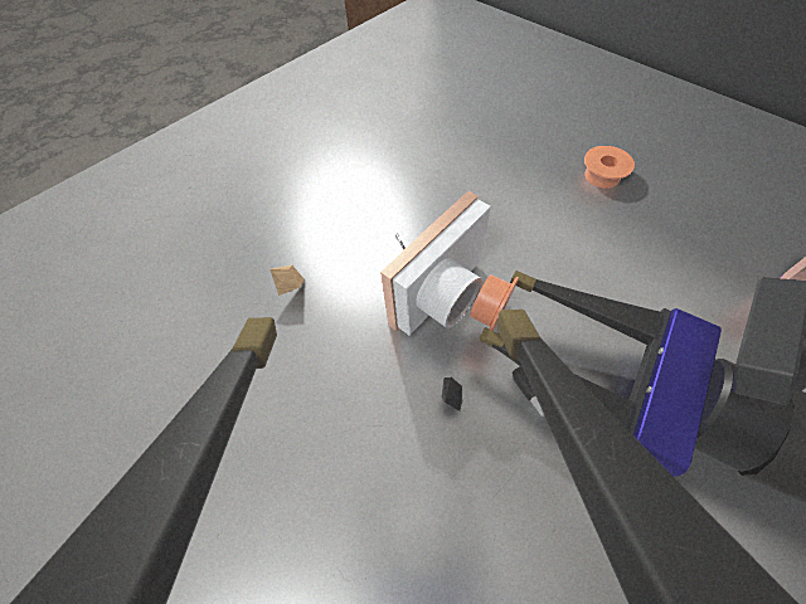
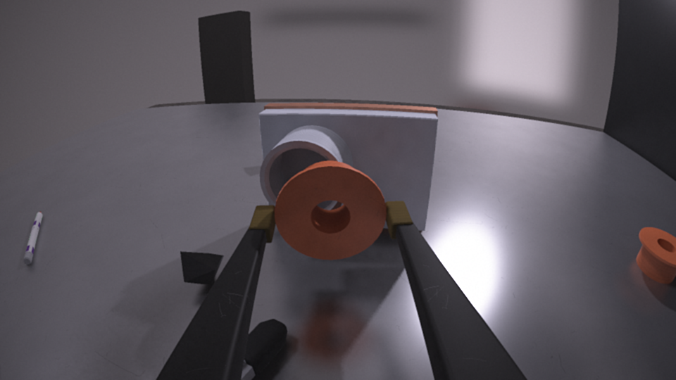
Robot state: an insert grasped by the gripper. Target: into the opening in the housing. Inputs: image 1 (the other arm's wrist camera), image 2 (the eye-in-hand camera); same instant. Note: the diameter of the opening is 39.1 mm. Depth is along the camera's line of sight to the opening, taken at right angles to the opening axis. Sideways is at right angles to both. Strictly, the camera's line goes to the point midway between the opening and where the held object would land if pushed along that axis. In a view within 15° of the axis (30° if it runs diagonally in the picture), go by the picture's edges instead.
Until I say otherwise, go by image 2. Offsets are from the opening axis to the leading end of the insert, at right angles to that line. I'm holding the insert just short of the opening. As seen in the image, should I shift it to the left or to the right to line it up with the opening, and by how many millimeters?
To the left, 16.0 mm
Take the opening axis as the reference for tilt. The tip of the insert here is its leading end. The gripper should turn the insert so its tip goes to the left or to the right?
So the tip goes to the right.
